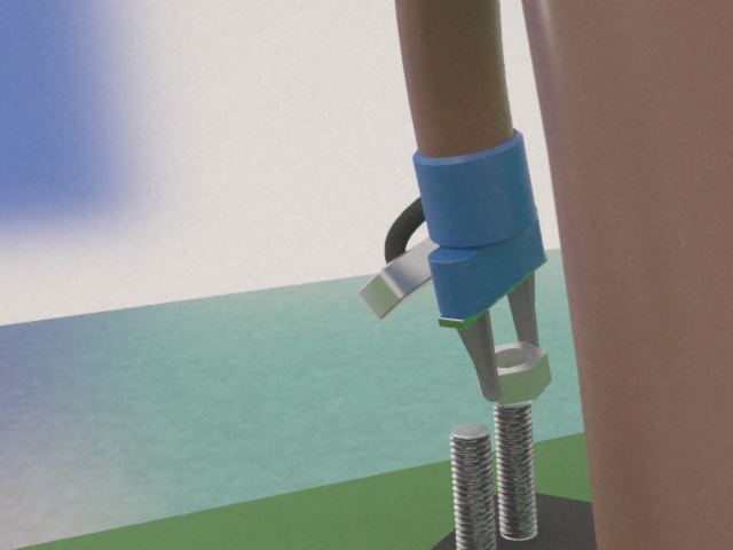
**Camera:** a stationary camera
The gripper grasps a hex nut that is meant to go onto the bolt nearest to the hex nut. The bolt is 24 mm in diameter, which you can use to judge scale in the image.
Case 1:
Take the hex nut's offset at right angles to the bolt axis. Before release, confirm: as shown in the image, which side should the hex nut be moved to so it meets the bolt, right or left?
Left

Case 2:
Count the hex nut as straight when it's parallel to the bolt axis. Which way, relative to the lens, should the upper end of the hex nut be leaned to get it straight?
Away from the lens

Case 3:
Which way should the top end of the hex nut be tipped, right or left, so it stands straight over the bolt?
It should be tipped right.
